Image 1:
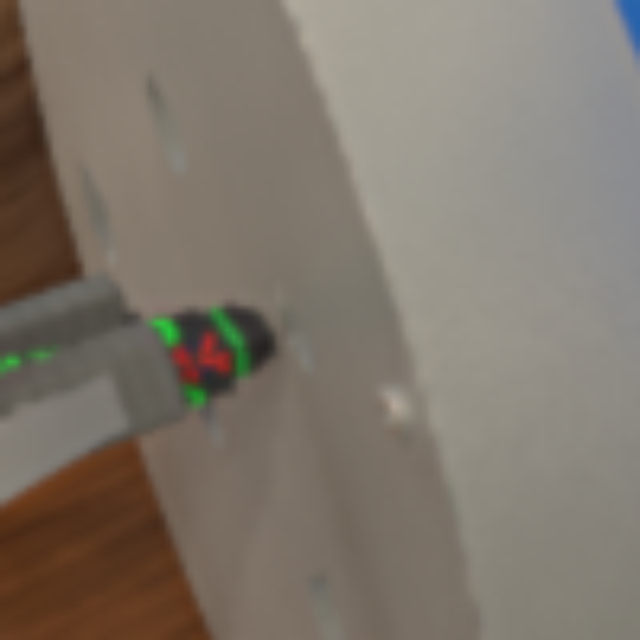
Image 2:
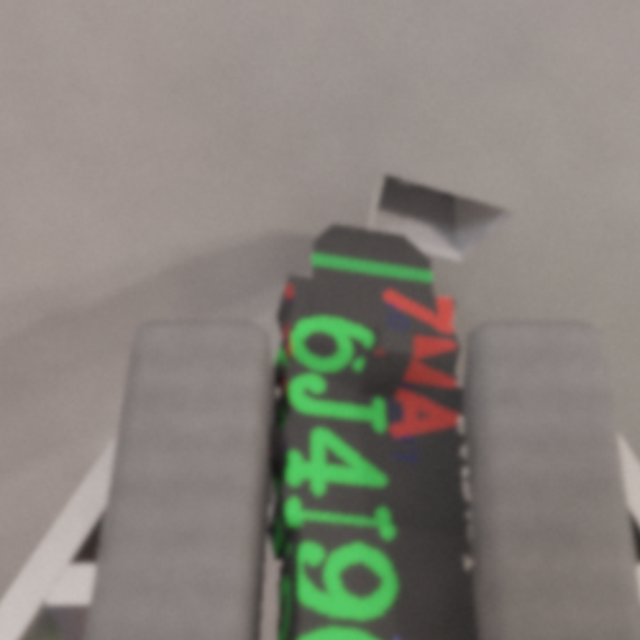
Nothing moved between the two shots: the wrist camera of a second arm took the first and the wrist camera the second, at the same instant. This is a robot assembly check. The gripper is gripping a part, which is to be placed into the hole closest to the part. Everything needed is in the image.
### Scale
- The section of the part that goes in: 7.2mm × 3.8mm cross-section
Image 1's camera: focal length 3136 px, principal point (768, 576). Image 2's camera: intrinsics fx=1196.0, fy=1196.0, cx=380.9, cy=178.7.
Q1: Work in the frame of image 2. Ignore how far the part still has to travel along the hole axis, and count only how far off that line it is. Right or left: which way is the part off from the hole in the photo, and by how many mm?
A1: Left, 4 mm
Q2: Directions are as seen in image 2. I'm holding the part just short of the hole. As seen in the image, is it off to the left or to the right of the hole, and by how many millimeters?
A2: To the left, 4 mm
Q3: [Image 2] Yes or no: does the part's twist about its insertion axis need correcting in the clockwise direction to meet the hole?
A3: Yes
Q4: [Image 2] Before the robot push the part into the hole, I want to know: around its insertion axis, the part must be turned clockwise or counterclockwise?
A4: Clockwise
